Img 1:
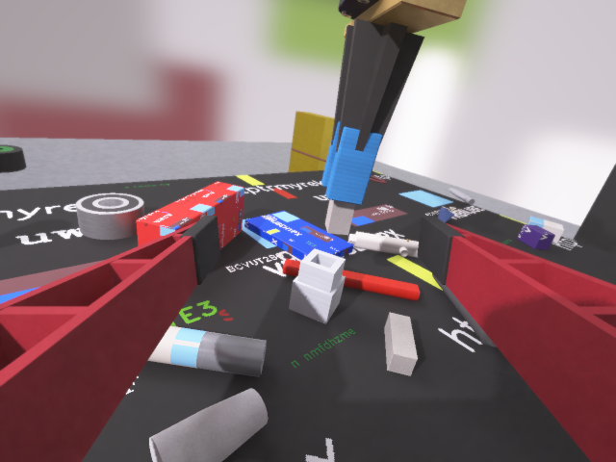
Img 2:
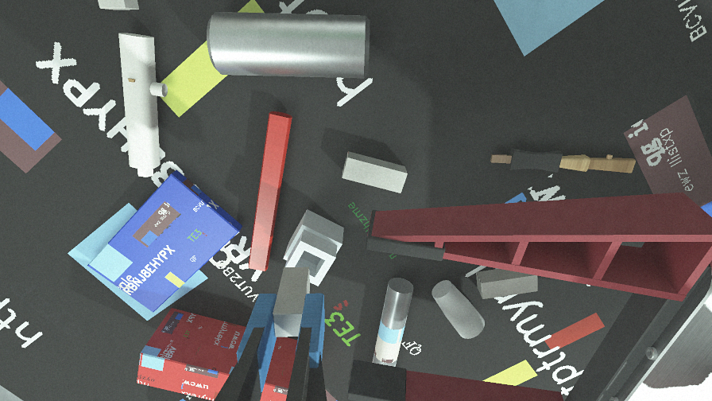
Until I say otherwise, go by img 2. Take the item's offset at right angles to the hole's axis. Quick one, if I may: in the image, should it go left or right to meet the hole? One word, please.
right

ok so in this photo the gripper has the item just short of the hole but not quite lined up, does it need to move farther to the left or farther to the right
farther to the right

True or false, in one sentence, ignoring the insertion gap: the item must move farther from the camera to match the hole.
True, it must move farther from the camera.

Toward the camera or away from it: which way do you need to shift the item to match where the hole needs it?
Away

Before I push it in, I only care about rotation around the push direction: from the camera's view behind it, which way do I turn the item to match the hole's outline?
Clockwise

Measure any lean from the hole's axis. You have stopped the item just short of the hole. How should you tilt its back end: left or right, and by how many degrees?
Left, 3°
